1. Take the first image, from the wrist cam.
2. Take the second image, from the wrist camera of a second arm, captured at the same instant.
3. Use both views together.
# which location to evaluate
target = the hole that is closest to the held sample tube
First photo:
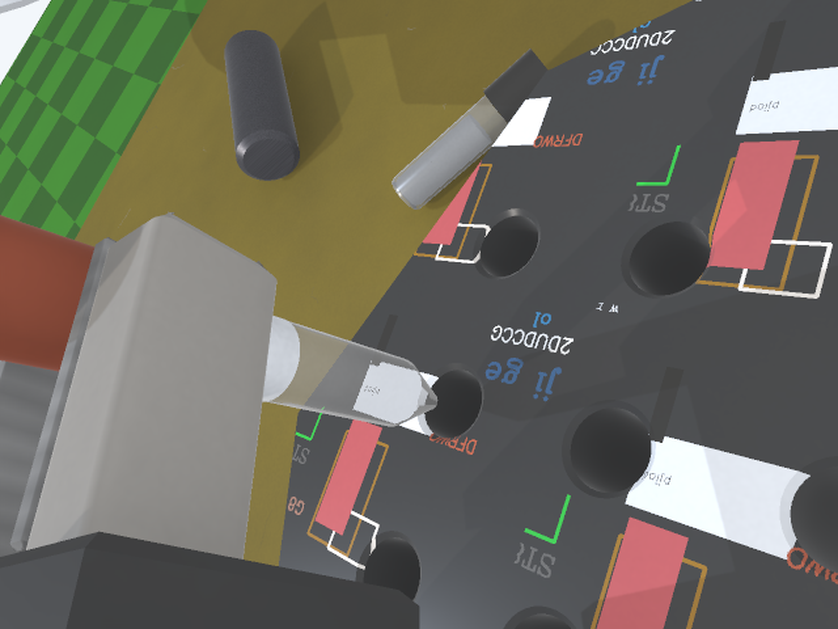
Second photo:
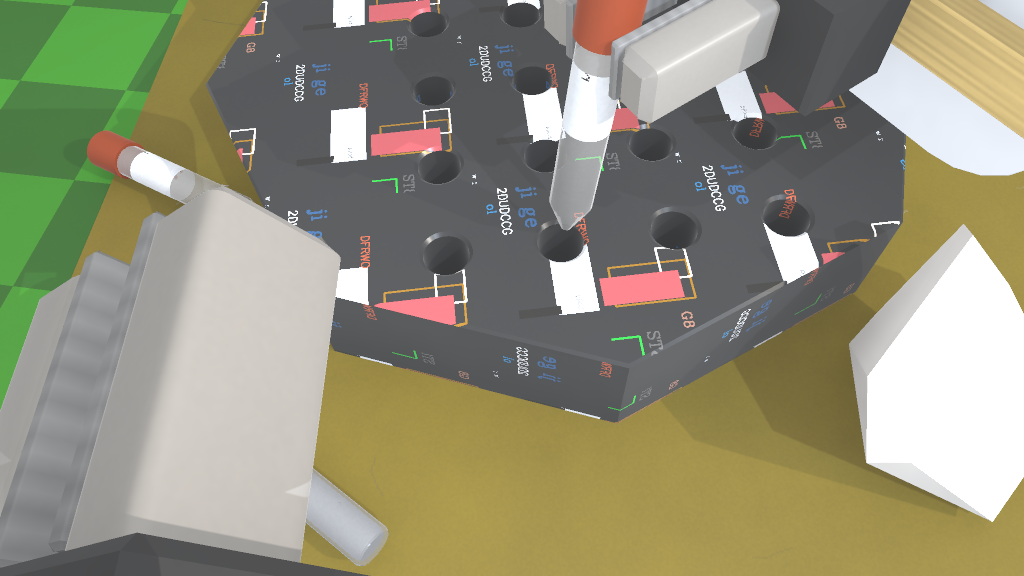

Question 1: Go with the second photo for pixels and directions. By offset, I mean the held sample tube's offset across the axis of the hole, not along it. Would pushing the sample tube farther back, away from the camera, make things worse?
Yes
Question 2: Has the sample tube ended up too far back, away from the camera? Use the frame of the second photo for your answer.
Yes
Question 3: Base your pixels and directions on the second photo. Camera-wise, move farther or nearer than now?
Nearer
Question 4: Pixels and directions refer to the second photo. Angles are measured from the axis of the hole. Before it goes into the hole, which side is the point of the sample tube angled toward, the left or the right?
It's angled toward the left.
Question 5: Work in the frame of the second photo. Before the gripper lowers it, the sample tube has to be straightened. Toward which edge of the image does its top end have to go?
Left
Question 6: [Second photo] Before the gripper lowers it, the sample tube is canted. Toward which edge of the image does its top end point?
Right
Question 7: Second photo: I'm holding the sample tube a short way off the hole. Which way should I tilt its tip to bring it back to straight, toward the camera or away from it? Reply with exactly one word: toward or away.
away
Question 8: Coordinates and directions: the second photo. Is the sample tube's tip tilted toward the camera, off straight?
Yes.
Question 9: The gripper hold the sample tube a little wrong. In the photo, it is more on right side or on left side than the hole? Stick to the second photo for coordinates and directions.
Right side
